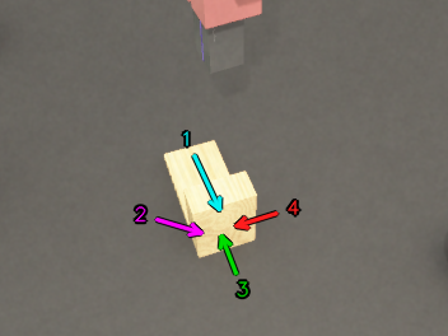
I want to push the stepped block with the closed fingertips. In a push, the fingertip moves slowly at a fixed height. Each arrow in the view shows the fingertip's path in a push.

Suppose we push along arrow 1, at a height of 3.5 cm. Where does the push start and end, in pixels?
From [194, 155] to [219, 209]

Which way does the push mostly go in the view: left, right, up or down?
down

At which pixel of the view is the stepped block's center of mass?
[214, 203]

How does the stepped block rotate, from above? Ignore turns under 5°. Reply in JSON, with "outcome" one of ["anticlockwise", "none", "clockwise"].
{"outcome": "none"}
